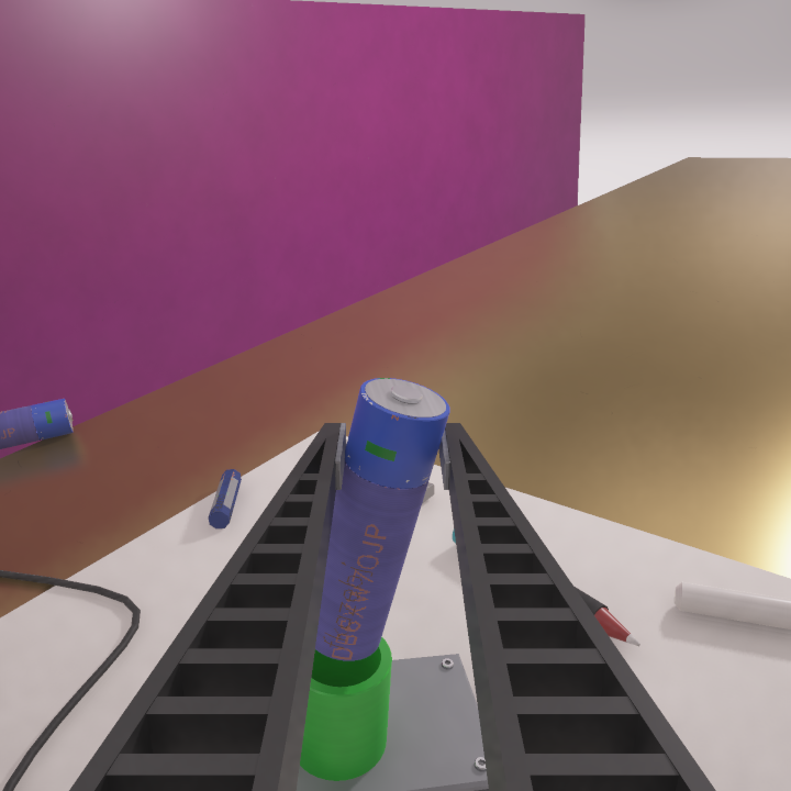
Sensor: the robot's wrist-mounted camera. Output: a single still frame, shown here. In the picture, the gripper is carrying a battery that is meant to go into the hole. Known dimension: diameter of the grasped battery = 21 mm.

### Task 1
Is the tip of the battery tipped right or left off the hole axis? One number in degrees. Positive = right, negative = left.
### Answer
-10.6
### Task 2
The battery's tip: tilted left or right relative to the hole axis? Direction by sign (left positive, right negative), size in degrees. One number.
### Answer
10.6
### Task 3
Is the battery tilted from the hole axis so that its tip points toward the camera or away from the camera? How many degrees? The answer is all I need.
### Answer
away, 1.1°
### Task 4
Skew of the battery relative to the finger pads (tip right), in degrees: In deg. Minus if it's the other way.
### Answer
-13.6
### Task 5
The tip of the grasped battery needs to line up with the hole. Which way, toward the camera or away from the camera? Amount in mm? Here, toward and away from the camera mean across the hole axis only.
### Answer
away, 0.4 mm
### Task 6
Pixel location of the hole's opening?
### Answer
(341, 655)
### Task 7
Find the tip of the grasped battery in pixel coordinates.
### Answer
(341, 631)
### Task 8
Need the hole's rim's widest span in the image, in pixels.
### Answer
81 px
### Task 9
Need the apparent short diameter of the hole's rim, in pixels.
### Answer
59 px
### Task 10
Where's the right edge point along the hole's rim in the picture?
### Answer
(381, 655)
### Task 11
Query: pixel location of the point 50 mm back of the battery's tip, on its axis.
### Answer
(385, 471)
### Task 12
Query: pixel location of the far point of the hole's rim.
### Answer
(341, 627)
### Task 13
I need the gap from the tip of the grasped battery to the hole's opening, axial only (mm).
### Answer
8.6 mm
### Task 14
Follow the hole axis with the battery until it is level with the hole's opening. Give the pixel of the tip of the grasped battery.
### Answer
(341, 656)
